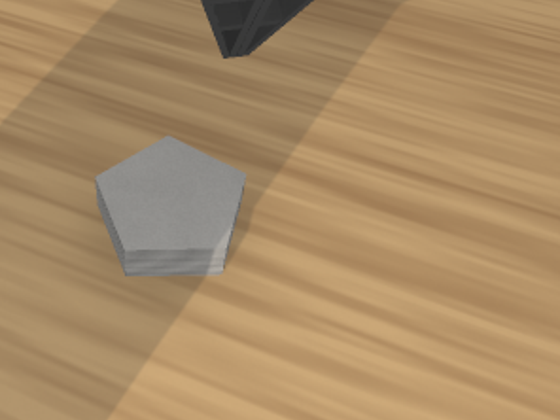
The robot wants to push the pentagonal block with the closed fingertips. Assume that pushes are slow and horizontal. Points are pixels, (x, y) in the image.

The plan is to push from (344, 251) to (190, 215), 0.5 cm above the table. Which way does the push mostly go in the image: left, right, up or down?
left

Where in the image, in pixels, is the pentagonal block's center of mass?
(171, 208)

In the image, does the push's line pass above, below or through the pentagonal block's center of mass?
Through it

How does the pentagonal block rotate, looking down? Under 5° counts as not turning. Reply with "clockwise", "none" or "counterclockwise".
none
